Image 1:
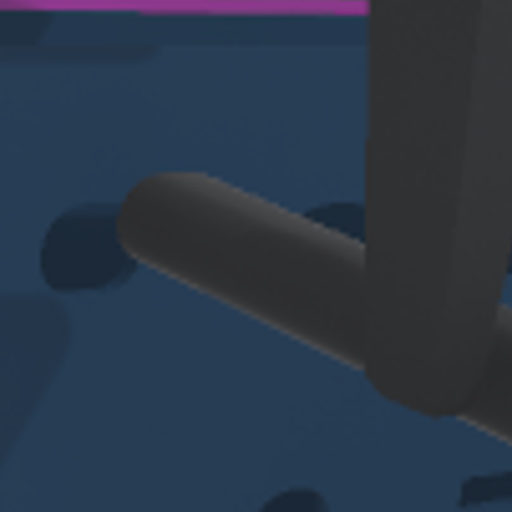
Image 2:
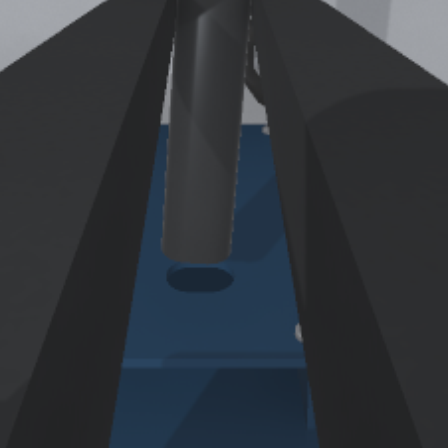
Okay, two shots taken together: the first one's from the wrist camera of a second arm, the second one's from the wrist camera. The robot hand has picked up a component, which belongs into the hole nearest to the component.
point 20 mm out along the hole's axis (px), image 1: (216, 299)
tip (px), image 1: (171, 216)
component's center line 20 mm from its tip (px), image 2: (203, 153)
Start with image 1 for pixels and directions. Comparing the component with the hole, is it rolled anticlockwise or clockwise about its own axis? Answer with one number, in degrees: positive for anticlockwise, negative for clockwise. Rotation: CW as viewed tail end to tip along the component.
0
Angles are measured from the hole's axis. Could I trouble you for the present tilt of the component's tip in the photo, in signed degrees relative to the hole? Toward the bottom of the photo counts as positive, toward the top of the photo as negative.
-3°
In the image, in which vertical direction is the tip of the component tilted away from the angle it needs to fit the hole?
Up
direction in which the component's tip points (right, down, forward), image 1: [-0.58, -0.29, 0.76]
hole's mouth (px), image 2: (200, 275)
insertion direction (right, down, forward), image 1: [-0.64, -0.26, 0.72]
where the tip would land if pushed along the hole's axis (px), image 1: (105, 191)
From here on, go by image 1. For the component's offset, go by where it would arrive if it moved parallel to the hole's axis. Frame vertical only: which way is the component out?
Toward the top
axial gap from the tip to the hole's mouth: 10.8 mm
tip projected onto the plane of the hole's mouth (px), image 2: (196, 296)
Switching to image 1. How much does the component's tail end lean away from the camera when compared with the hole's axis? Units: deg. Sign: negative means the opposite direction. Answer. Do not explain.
-3
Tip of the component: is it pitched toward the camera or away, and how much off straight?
Away, 3°
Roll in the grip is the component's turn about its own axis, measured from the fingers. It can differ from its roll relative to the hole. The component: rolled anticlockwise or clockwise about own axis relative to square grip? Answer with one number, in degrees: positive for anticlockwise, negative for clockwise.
0
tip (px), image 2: (196, 248)
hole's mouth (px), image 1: (93, 249)
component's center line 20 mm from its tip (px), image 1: (291, 272)
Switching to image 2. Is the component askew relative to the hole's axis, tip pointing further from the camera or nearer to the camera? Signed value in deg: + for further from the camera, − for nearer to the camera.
-1
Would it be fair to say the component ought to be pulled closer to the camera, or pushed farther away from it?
pushed
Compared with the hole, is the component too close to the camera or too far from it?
Too close
